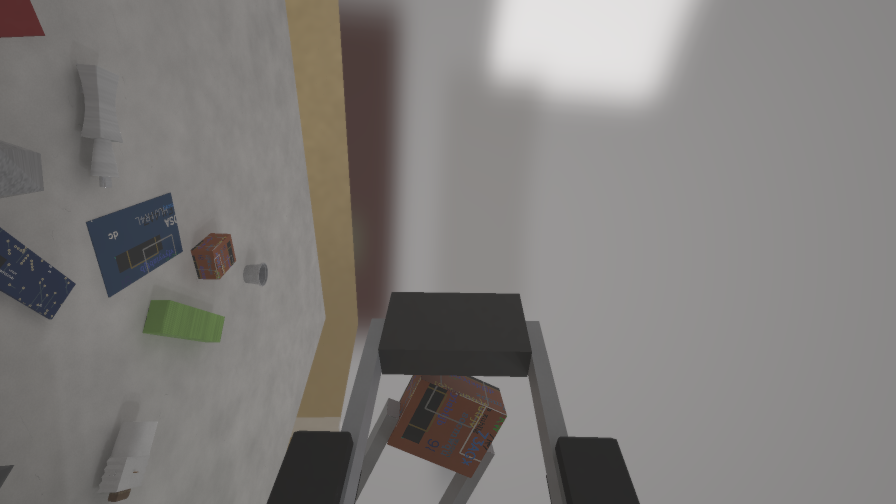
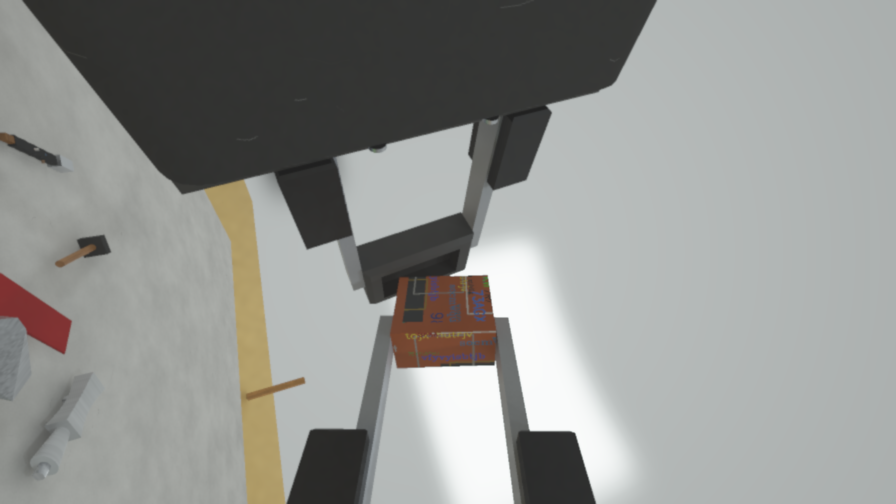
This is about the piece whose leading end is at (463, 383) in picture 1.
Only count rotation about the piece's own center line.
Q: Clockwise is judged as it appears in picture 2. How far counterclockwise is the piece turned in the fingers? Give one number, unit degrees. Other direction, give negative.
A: 3
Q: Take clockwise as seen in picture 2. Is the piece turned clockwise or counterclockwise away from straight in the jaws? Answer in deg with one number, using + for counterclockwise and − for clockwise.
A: 3
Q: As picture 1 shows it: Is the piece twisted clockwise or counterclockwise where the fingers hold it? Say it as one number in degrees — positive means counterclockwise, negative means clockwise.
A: -3
